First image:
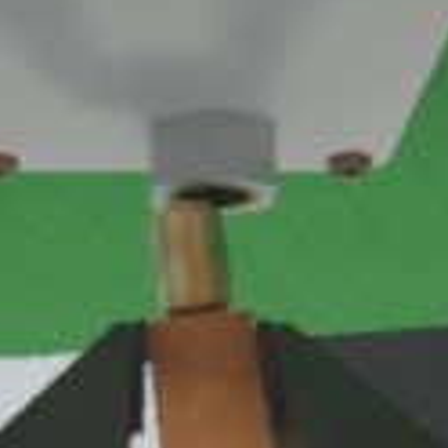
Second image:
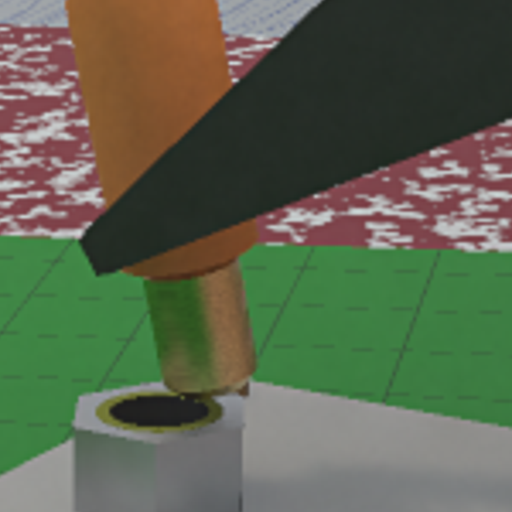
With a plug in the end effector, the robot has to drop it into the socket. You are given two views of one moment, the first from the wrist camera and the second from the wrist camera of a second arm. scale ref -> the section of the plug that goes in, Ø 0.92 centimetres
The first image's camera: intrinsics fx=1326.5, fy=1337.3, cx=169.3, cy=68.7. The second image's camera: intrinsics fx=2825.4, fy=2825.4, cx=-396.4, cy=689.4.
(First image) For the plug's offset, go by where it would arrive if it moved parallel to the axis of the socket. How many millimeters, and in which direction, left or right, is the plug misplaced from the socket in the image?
3.6 mm, left

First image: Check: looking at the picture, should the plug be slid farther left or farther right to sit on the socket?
Farther right

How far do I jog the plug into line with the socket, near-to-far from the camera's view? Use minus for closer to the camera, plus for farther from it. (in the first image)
+3.7 mm

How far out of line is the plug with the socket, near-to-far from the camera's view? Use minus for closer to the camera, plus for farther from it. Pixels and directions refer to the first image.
-3.7 mm

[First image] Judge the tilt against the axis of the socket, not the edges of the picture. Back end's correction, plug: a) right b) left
b

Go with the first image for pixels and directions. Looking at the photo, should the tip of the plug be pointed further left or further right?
It should be pointed further right.

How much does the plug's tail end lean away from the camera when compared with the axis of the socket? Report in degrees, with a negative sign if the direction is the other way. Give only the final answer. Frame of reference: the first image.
8.6

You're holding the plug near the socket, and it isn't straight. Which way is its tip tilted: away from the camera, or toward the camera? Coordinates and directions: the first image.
toward
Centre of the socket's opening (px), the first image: [213, 197]
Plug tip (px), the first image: [184, 204]
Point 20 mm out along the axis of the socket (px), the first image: [215, 354]
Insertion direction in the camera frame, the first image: [0.00, -0.92, 0.38]
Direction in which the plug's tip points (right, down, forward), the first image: [-0.13, -0.96, 0.24]
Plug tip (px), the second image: [212, 386]
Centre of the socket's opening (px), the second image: [159, 411]
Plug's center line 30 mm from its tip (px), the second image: [156, 87]
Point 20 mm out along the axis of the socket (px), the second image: [161, 209]
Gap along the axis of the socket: 2.0 mm
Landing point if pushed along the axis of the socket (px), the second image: [212, 406]
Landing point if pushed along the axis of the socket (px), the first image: [184, 188]
